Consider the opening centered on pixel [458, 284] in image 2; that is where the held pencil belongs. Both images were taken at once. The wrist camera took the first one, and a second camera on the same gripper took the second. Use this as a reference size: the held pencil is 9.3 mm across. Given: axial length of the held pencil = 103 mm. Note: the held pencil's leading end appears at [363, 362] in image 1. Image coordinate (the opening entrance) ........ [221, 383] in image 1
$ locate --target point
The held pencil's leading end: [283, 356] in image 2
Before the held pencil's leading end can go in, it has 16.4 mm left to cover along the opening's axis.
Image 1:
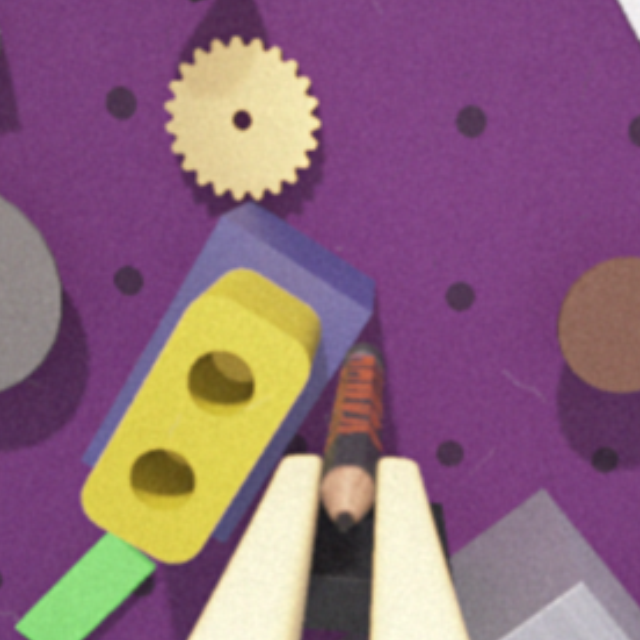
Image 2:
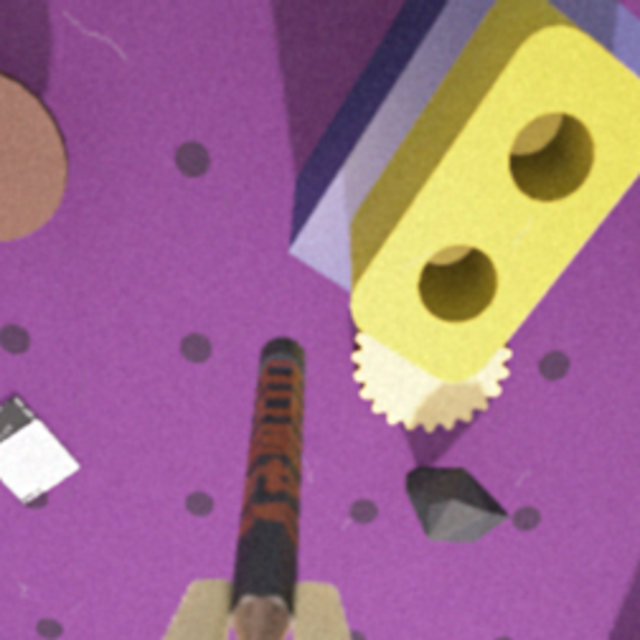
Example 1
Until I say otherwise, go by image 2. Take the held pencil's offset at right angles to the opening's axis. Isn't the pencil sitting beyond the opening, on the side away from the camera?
Yes
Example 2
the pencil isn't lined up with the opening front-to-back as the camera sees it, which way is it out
back, away from the camera
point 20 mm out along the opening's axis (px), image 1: [207, 404]
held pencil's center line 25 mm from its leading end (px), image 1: [360, 388]
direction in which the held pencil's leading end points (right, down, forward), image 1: [-0.02, -0.33, 0.94]
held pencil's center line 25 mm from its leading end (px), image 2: [278, 412]
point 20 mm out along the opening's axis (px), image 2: [467, 321]
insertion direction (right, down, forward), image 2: [0.00, -0.59, 0.81]
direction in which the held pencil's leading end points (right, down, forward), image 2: [0.00, -0.59, 0.81]
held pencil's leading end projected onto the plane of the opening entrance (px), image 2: [285, 325]
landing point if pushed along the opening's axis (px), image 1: [365, 347]
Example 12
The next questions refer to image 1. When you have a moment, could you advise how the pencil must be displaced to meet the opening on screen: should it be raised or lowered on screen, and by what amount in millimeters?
Lowered, 8.9 mm
